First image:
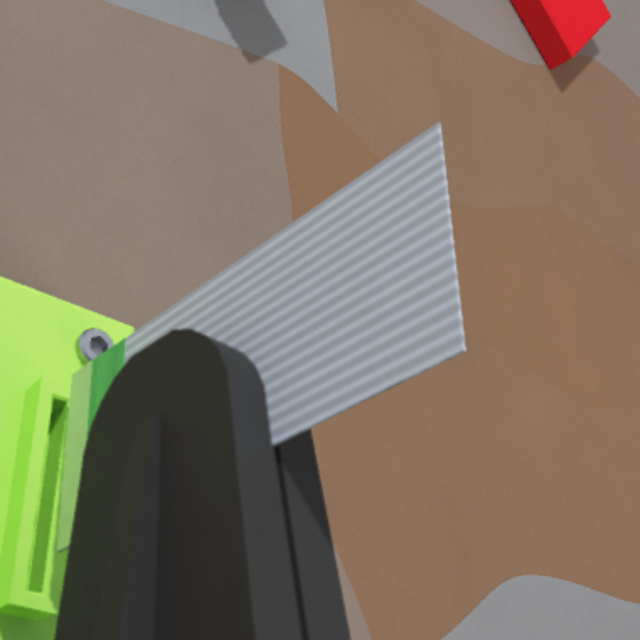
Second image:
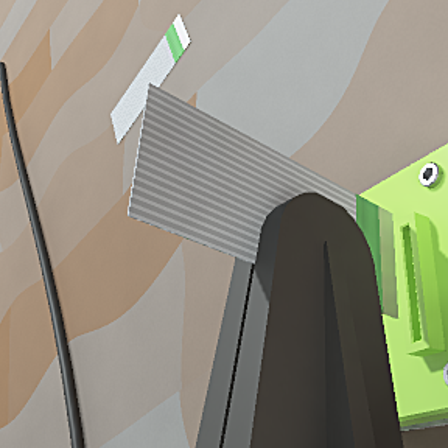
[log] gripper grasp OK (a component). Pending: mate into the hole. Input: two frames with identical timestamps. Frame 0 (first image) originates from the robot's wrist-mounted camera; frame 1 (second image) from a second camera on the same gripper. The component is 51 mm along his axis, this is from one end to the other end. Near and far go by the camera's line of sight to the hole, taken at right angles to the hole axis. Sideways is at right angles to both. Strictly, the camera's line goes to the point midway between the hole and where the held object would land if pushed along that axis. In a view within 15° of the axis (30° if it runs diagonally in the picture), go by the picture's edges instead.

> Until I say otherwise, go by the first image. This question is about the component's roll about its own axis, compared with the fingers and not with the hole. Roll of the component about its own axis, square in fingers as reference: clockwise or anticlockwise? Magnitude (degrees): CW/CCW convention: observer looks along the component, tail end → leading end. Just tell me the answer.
Clockwise, 1.0°
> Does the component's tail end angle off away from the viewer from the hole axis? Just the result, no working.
Yes
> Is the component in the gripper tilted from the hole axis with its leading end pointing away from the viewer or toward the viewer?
Toward
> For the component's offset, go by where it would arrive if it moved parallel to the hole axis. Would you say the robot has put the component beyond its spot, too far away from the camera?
Yes
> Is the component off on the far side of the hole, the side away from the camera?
Yes
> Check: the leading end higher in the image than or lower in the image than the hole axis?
Higher
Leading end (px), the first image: (66, 459)
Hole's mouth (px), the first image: (49, 491)
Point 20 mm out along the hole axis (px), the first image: (145, 432)
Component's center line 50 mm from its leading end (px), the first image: (438, 237)
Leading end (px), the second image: (394, 264)
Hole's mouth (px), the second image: (410, 281)
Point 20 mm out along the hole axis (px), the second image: (324, 257)
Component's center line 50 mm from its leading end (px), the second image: (147, 149)
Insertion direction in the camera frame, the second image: [0.78, 0.23, 0.58]
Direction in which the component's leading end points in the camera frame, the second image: [0.72, 0.32, 0.62]
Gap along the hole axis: 3.5 mm
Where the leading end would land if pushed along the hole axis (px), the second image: (408, 268)
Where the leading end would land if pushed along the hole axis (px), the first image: (51, 469)
